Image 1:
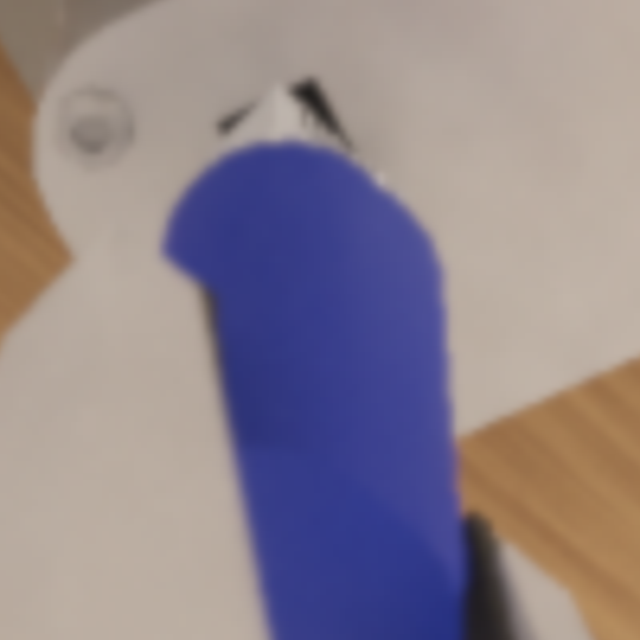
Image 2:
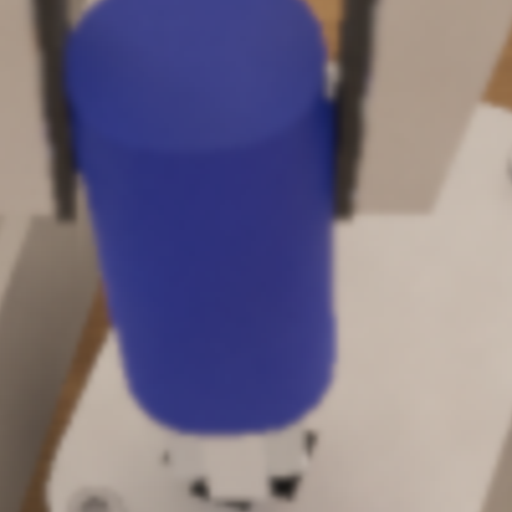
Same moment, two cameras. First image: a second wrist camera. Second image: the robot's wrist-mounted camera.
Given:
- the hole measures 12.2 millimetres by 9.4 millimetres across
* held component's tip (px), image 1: [308, 177]
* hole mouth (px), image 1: [307, 177]
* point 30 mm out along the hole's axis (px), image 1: [316, 379]
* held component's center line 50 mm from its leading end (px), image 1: [288, 551]
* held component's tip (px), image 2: [239, 443]
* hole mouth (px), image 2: [240, 447]
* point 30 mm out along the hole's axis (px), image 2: [234, 262]
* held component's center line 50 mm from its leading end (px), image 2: [200, 105]
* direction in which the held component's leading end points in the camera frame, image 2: [0.07, 0.40, 0.92]
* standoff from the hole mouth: 0.0004 m
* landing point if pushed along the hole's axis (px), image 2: [239, 445]
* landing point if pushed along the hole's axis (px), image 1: [308, 174]
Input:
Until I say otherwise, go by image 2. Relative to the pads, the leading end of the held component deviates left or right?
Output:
right
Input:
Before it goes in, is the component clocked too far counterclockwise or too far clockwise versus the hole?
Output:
counterclockwise
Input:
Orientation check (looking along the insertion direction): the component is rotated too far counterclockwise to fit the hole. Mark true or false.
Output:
True
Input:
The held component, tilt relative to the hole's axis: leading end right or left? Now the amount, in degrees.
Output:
right, 2°
